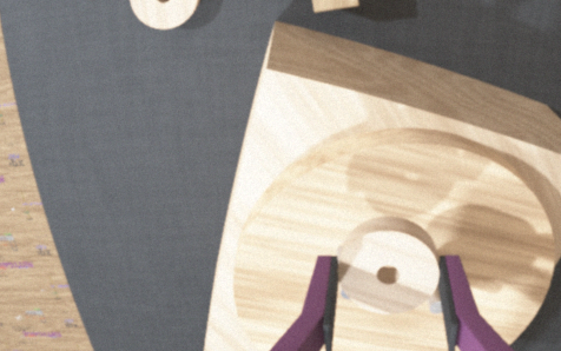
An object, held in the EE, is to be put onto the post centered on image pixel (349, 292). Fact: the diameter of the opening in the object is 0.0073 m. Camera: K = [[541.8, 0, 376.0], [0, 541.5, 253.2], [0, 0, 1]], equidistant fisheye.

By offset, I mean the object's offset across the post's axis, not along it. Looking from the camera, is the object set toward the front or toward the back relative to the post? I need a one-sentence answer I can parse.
It is set toward the front.
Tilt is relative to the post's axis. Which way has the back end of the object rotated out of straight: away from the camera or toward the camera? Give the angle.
Toward the camera, 6°
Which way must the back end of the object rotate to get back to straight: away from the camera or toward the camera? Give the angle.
Away from the camera, 6°
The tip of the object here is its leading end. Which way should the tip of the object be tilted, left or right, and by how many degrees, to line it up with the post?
Left, 10 degrees
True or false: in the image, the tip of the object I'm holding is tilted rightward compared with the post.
True
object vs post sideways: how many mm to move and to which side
15.2 mm, left
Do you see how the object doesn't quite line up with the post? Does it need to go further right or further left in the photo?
It needs to go further left.
